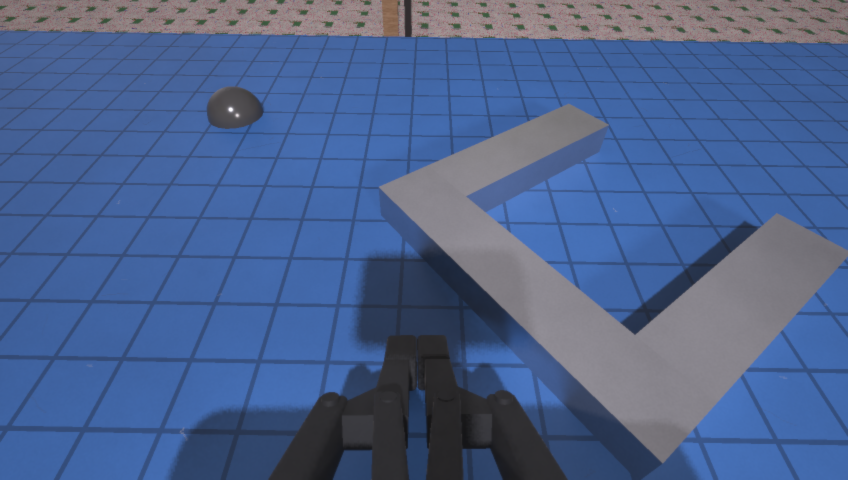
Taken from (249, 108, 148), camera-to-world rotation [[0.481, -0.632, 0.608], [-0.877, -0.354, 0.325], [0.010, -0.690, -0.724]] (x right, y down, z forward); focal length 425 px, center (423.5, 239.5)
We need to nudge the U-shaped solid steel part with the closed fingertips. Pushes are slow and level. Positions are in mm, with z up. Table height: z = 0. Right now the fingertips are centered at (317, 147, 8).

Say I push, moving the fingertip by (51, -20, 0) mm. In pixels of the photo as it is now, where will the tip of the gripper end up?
(517, 276)

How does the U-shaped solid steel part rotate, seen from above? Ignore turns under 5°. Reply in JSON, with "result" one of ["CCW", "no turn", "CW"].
{"result": "no turn"}
